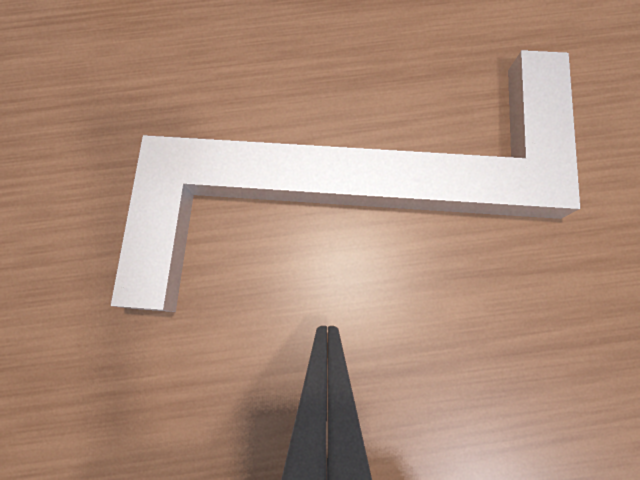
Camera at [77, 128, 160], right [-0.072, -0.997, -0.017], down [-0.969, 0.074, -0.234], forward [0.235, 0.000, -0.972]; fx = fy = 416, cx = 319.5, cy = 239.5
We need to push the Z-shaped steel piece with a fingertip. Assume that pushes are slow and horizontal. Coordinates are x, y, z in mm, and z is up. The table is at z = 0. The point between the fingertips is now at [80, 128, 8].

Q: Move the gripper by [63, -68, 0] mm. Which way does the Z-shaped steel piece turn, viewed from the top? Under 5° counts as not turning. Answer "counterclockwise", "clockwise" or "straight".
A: counterclockwise

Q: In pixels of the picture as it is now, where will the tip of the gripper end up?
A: [489, 155]
